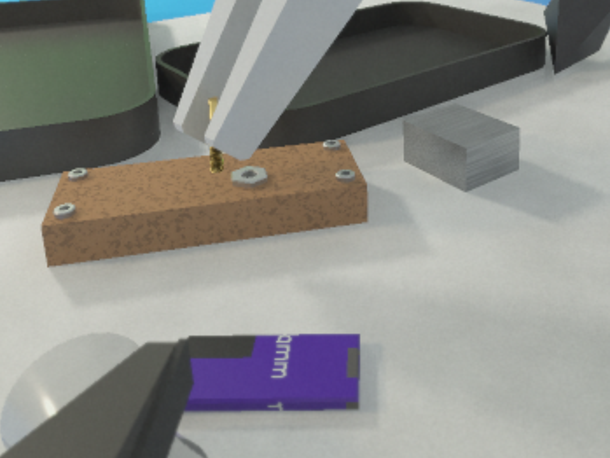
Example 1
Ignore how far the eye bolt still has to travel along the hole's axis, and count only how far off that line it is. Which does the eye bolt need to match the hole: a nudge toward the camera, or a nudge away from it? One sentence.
It needs a nudge away from the camera.

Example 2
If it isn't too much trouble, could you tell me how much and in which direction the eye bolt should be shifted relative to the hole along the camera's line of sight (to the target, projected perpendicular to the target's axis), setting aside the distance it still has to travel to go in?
5.3 mm away from the camera

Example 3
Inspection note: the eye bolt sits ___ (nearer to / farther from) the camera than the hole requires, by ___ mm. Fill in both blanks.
Nearer to, 5.3 mm

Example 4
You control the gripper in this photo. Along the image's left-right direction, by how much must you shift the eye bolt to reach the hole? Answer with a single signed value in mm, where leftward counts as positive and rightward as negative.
-9.4 mm

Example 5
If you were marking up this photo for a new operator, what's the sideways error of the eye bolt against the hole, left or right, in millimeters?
Left, 9.4 mm

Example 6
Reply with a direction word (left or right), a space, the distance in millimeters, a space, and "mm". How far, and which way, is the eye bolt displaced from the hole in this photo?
left 9.4 mm
